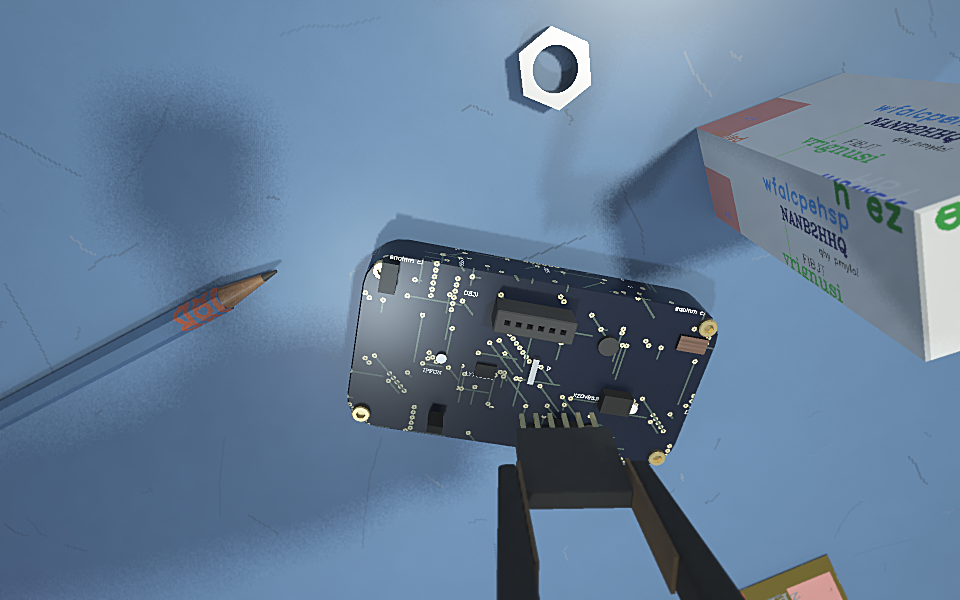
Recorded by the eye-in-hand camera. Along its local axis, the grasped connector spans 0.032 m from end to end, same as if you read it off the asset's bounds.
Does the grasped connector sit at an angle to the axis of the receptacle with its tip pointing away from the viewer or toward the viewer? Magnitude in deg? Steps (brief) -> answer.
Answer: If it were straight, the grasped connector would be seen about 36° from end-on
It's seen about 33° from end-on
Its rear end leans 36 - 33 = 3° toward the viewer, so its tip points away from the viewer
Answer: Away, 3°

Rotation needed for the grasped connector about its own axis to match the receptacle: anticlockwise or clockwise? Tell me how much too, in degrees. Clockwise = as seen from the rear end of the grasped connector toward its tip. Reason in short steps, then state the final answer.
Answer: Across its tip, its midline runs from [519, 415] to [593, 414]
Matched to the receptacle, that would run from [520, 408] to [592, 420]
So it's rolled about 12° anticlockwise
Answer: Clockwise, 12°

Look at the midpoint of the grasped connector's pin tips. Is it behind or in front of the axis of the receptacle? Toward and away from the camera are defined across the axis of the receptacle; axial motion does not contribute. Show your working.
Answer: Tip at [556, 414], receptacle at [535, 328]
Gap along the axis ≈ 37.4 mm
Pushed straight in, it lands at [538, 344]
Its miss has a component of 16.7 px away from the viewer
Scale that way ≈ 2.91 px/mm
Offset = 16.7 / 2.91 = 5.7 mm
Answer: Behind

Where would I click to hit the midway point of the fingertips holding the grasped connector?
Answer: [571, 474]

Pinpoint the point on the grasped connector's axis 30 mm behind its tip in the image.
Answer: [576, 495]

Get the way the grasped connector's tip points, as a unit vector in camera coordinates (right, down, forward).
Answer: [-0.02, -0.37, 0.93]
